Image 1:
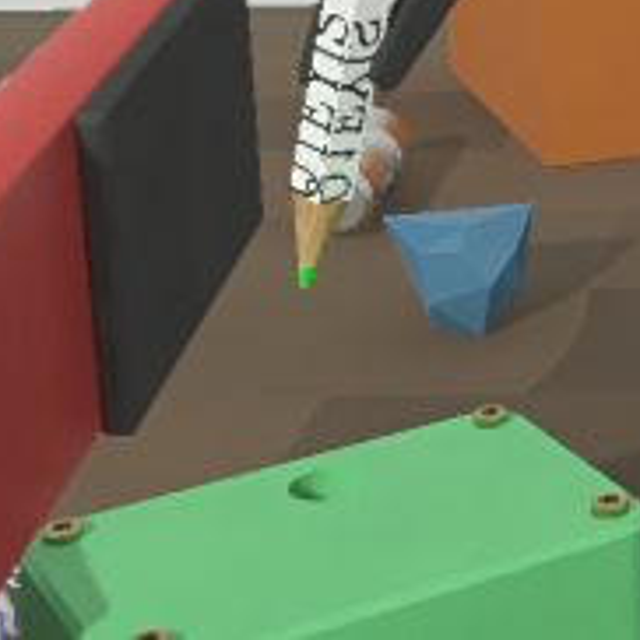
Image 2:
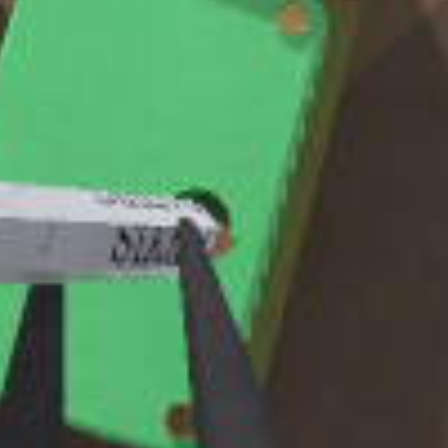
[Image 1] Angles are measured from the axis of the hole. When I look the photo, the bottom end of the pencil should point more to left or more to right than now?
right
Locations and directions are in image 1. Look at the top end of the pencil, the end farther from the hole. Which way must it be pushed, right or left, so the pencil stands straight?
Left
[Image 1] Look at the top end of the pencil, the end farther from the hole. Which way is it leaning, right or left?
Right
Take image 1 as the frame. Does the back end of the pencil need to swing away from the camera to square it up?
Yes
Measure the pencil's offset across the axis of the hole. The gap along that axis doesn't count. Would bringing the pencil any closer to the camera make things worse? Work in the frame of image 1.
No
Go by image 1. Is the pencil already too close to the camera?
No
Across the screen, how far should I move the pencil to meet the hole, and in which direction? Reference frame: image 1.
1.7 mm to the right
